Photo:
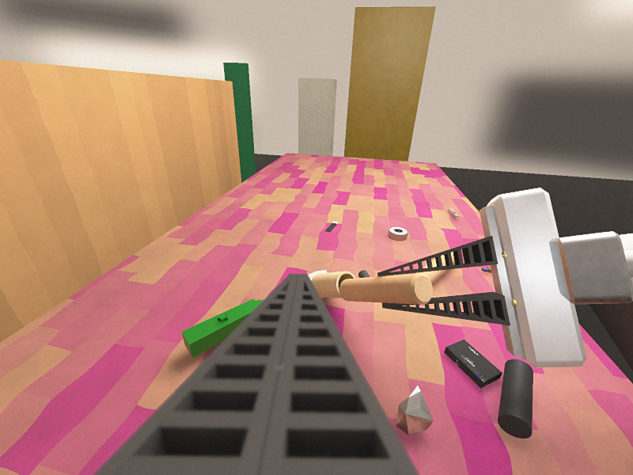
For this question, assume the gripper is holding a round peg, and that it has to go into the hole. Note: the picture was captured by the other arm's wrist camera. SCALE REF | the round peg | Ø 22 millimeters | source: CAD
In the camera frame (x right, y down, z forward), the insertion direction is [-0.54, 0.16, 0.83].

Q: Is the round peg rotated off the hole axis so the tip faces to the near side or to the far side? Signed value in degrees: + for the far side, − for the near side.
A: 5.6

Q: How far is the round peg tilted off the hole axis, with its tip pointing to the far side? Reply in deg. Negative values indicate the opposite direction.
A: 5.6

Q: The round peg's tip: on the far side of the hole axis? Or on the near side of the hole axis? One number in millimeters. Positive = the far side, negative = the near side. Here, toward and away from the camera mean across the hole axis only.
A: -0.6

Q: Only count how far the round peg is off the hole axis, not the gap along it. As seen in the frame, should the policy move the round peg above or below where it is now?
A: Above
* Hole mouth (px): (347, 284)
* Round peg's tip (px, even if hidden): (347, 289)
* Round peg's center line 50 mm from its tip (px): (379, 289)
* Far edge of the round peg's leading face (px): (354, 289)
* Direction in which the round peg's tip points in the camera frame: [-0.45, 0.17, 0.87]
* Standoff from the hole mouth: 1.0 mm
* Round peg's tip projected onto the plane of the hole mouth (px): (346, 289)
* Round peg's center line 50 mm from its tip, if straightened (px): (383, 289)
